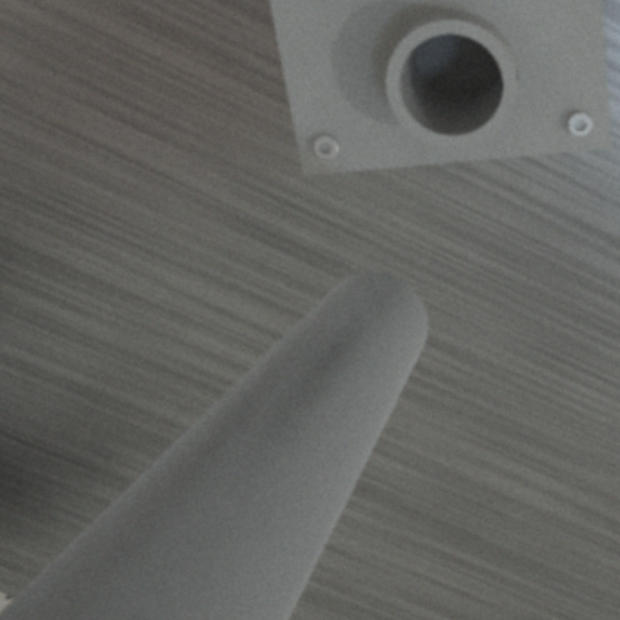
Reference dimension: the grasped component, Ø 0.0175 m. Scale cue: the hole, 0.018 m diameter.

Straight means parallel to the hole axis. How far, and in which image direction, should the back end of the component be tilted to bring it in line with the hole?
6° to the right
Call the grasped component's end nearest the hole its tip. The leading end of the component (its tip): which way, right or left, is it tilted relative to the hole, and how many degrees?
Right, 6°
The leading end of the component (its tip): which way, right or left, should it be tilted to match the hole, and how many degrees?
Left, 6°
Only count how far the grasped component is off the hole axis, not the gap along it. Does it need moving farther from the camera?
No.
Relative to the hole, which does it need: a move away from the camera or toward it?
toward
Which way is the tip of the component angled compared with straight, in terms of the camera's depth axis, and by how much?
Away from the camera, 11°
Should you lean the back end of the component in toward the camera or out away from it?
away
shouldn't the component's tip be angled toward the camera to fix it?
yes
